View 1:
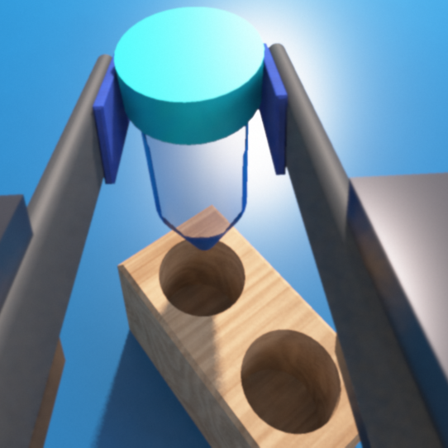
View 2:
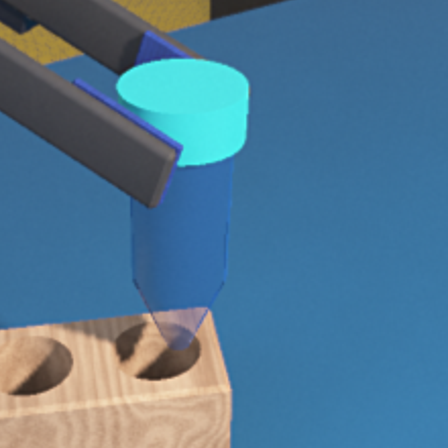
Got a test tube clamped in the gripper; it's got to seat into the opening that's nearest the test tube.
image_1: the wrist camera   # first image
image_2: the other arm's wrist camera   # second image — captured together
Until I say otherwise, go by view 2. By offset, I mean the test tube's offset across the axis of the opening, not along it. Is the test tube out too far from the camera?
No
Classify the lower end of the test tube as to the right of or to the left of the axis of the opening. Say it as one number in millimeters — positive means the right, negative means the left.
+7
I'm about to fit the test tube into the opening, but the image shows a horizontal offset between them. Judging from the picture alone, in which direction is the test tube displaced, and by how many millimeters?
Right, 7 mm.
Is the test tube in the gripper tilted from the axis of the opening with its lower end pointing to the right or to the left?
left
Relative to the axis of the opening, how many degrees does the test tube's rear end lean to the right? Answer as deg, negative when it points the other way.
+2.3
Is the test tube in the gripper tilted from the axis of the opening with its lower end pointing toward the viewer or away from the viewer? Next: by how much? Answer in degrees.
toward, 3.4°
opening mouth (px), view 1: (201, 274)
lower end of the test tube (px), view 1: (204, 241)
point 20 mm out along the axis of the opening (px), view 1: (203, 242)
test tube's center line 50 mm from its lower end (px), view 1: (195, 139)
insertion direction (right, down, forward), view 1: [0.01, 0.68, 0.73]
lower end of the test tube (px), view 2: (177, 343)
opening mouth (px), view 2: (155, 350)
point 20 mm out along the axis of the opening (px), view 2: (153, 298)
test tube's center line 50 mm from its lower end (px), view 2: (180, 192)
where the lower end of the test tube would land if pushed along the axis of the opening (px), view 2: (178, 359)
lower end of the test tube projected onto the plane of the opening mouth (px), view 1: (203, 251)
